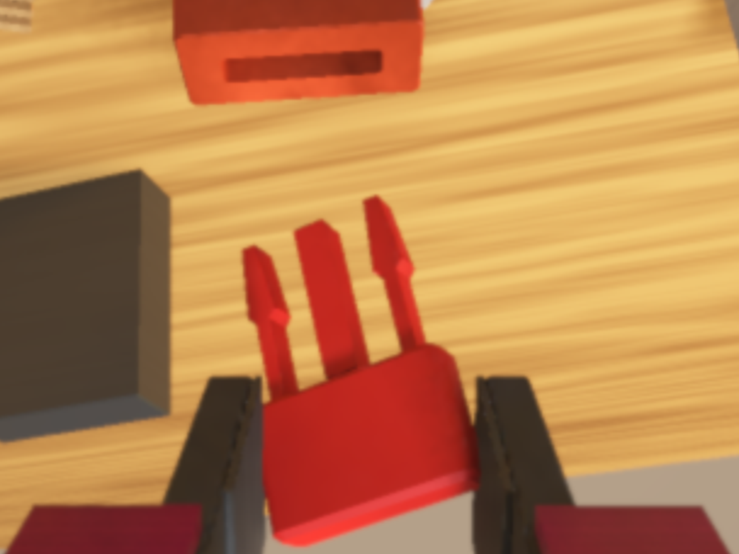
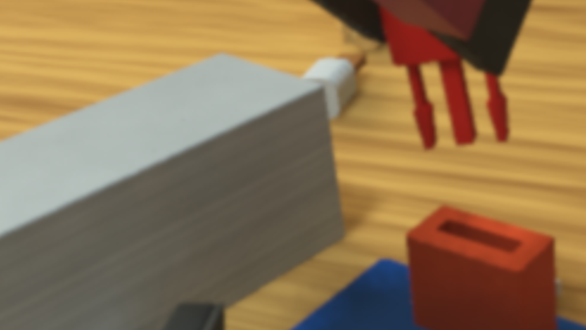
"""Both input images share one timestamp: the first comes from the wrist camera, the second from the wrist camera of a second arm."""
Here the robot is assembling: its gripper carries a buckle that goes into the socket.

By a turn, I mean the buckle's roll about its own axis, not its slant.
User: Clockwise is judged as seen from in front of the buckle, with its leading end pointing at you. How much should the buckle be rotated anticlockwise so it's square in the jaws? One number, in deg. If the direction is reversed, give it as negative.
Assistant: +23

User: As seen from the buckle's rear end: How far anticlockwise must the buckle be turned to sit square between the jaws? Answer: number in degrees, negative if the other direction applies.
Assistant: -23

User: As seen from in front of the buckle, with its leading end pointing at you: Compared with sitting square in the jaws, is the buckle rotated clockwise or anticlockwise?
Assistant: Clockwise
